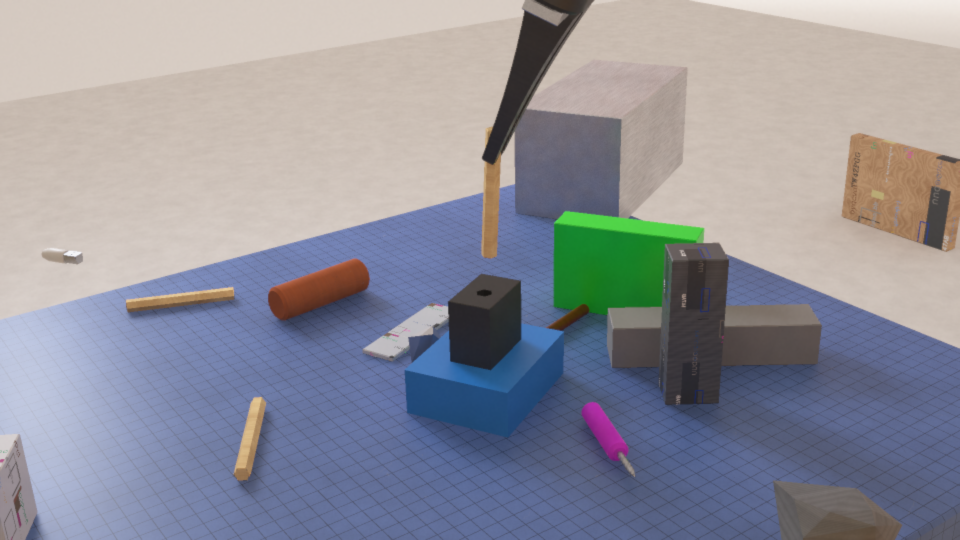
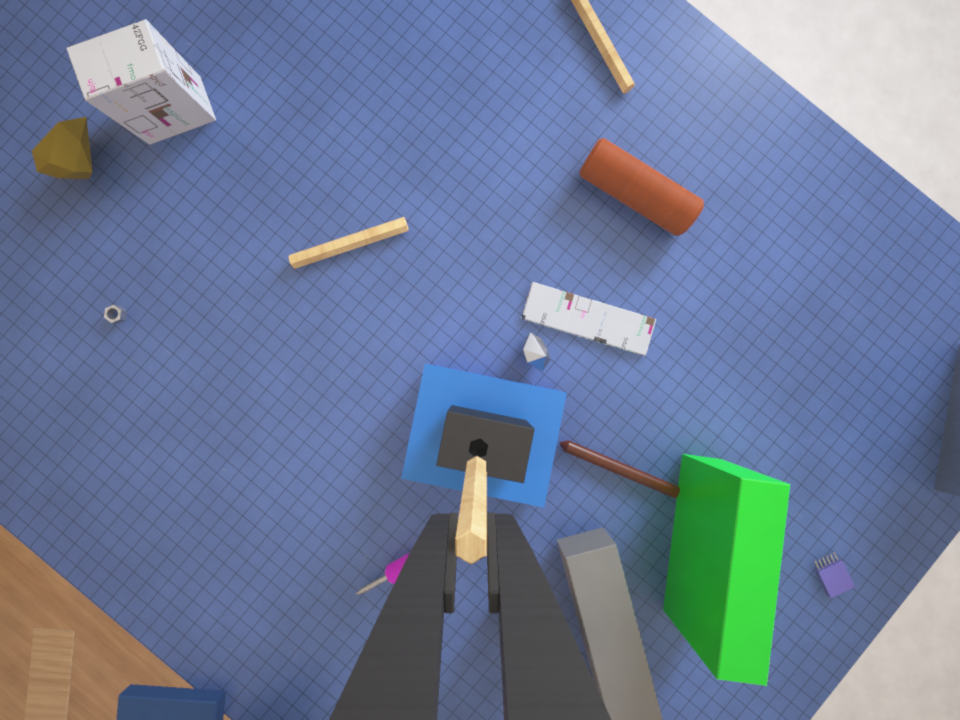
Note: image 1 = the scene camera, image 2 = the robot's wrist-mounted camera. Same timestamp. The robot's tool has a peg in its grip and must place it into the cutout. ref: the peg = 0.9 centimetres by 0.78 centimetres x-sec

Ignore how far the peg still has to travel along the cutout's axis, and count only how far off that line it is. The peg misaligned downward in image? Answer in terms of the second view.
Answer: Yes
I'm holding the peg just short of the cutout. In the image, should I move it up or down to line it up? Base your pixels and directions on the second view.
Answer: up
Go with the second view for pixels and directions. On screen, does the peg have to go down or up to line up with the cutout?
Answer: Up
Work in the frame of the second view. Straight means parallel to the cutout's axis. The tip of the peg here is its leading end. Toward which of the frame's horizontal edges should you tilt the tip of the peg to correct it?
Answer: Toward the bottom edge
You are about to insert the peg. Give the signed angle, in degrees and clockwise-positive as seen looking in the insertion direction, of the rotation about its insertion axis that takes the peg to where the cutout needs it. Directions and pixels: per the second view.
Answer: +11.0°
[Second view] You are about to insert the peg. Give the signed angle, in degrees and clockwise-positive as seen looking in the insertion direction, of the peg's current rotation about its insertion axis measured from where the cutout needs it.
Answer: -11.0°
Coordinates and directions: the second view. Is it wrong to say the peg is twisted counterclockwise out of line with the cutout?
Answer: No
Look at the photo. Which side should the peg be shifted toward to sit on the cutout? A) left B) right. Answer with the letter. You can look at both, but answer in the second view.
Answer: B
